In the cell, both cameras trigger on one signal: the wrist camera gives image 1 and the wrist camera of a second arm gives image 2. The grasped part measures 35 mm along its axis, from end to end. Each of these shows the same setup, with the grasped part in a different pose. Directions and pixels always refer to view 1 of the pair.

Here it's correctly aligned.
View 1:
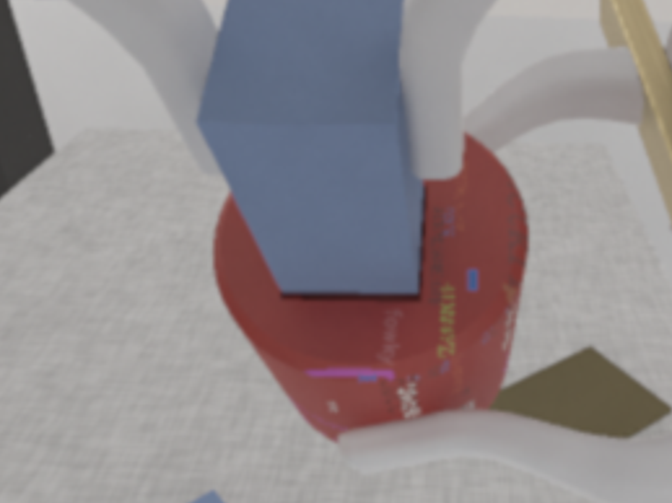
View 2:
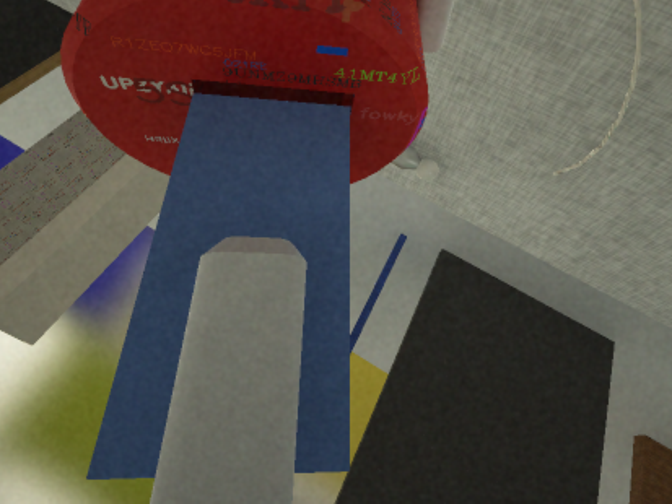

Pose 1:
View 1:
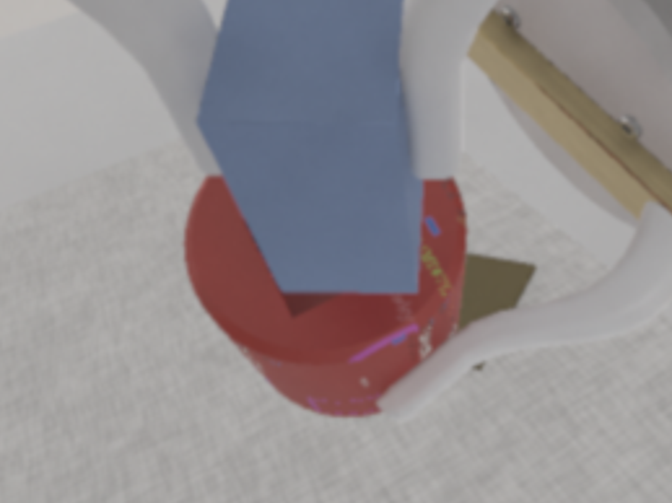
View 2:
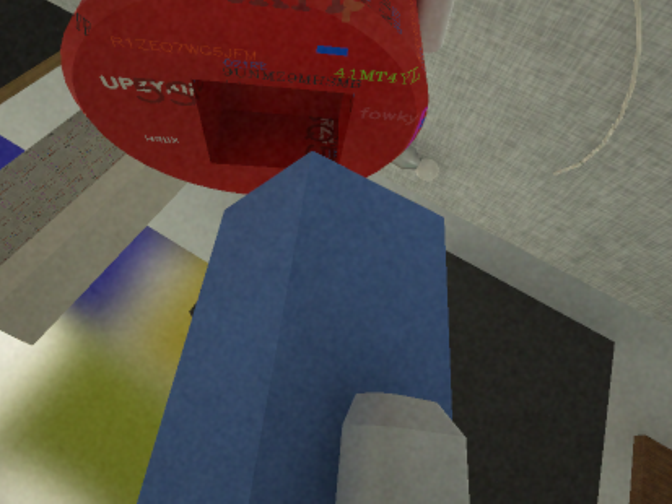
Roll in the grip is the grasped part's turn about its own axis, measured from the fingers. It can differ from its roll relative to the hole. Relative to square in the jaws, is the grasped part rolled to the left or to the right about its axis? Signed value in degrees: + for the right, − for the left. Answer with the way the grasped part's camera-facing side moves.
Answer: 0
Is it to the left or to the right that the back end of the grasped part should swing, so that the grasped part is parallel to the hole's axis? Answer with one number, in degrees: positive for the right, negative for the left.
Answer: 0
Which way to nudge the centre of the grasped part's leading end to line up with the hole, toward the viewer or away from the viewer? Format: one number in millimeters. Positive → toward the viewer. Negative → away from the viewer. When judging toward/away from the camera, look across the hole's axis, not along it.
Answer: -7.0
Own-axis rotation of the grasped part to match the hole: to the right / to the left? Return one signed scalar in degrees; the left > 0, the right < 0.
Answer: -31
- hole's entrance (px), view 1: (323, 240)
